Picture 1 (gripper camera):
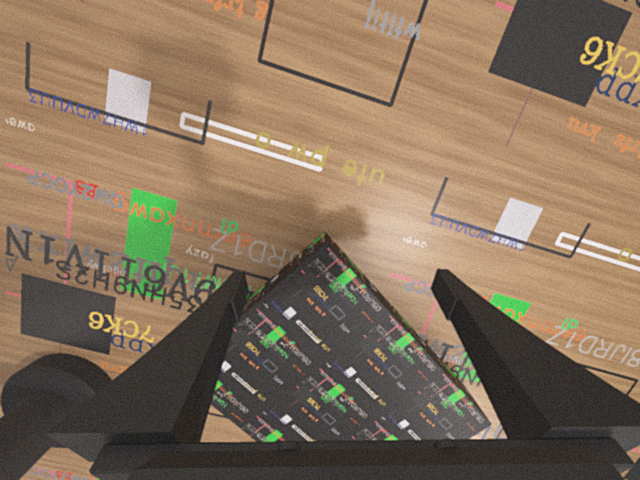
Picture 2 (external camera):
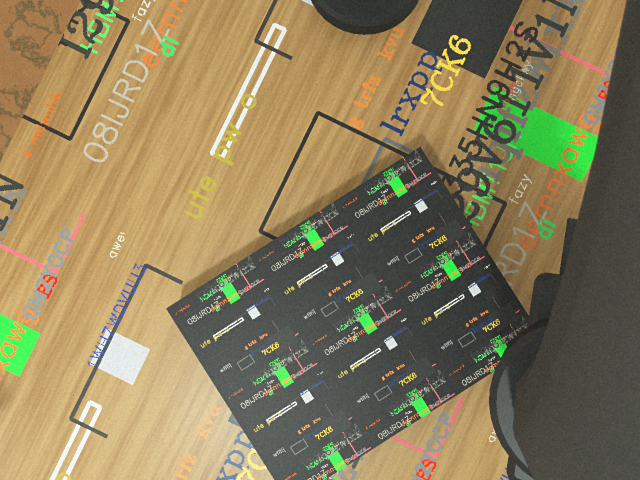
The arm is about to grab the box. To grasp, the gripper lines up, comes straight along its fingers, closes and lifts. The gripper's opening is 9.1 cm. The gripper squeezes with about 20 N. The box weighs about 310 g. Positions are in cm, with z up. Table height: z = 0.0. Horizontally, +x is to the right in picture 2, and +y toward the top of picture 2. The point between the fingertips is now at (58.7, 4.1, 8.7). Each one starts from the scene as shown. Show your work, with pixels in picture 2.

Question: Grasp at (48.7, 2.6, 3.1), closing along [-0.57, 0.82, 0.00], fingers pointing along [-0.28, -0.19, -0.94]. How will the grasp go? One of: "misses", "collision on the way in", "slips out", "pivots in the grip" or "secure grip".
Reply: Open fingertips: (350, 311) and (424, 419)
Their height above the table: 3.1 cm
Way in: a finger hits the box at (361, 303).
Answer: collision on the way in

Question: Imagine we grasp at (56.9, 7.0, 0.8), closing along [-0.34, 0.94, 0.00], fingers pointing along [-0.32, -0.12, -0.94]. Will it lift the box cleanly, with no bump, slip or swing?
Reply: Open fingertips: (473, 241) and (515, 358)
Their height above the table: 0.8 cm
Way in: a finger hits the box at (475, 242).
Answer: No.
